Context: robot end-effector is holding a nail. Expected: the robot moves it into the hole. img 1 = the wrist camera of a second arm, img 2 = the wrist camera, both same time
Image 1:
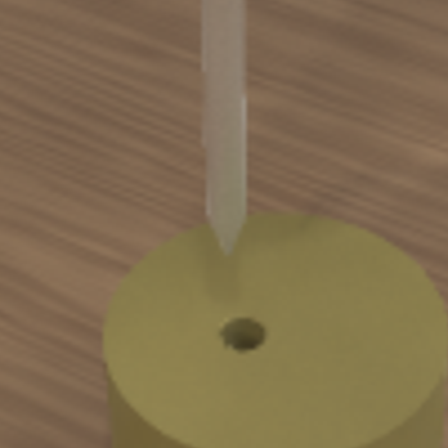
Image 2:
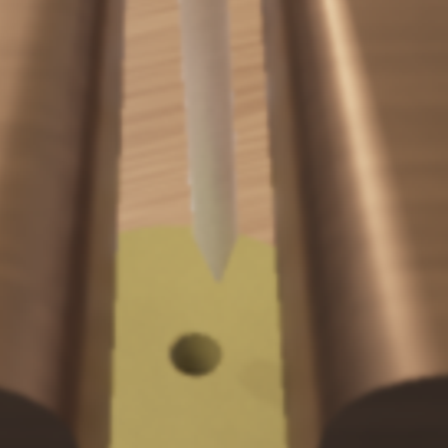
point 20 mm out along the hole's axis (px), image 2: x=194, y=215
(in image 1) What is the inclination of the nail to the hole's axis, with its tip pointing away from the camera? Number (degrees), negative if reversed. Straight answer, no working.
2
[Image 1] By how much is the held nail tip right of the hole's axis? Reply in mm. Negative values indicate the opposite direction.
-1
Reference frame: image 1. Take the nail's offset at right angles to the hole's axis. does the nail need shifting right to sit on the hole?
yes
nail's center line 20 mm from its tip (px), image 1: x=224, y=122
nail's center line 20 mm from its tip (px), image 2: x=210, y=128
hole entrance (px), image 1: x=242, y=332
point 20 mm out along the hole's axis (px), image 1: x=239, y=205
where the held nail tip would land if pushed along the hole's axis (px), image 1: x=229, y=321
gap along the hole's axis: 11 mm
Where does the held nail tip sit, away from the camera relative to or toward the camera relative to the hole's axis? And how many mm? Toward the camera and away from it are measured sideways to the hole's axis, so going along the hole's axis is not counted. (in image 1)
away, 2 mm
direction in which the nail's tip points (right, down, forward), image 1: [0.04, 0.69, 0.73]
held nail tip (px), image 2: x=218, y=279
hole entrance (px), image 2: x=196, y=352
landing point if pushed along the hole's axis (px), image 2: x=218, y=353
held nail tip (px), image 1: x=227, y=253
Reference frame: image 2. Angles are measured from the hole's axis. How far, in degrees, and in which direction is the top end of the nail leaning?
2° to the left
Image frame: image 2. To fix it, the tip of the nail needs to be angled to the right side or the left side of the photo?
It needs to be angled to the left side.
